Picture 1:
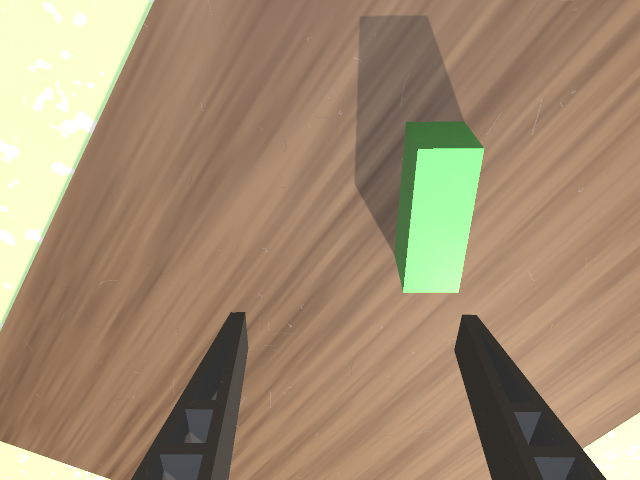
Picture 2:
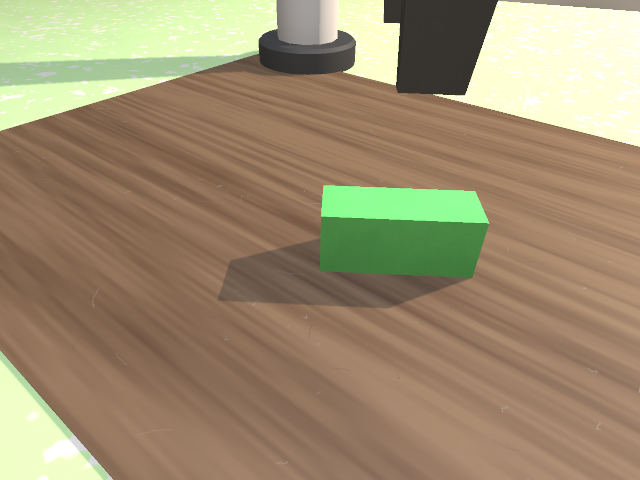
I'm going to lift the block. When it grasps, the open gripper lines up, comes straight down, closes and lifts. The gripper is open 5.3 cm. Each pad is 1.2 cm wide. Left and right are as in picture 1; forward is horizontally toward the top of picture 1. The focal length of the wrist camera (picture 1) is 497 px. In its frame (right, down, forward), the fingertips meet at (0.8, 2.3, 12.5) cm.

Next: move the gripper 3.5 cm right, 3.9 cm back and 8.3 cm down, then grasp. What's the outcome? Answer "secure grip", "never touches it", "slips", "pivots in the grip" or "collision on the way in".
secure grip

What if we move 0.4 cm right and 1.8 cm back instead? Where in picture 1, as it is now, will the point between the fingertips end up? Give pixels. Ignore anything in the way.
(365, 382)

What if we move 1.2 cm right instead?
(401, 331)

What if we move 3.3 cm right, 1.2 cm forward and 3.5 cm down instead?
(458, 218)
